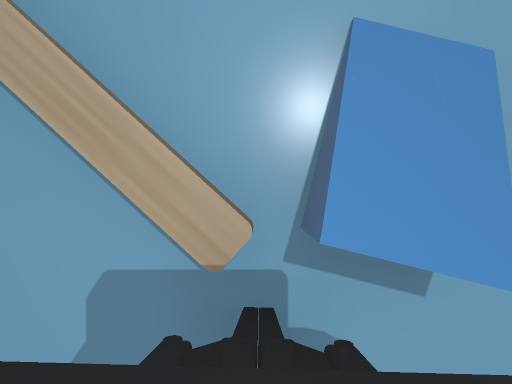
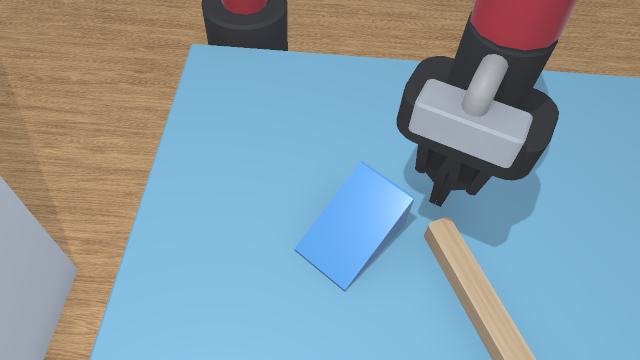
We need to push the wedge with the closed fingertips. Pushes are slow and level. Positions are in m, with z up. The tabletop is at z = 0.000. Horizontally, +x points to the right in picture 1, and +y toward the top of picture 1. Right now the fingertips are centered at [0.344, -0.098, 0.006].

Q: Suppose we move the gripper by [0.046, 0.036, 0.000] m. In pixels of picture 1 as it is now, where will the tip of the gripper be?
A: [394, 230]

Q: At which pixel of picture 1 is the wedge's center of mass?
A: [402, 167]

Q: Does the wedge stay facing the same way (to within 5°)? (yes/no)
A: no

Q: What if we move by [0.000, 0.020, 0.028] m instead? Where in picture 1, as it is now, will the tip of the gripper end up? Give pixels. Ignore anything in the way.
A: [257, 301]

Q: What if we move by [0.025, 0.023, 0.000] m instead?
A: [333, 267]

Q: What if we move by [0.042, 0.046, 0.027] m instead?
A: [421, 203]

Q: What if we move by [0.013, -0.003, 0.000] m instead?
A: [295, 344]
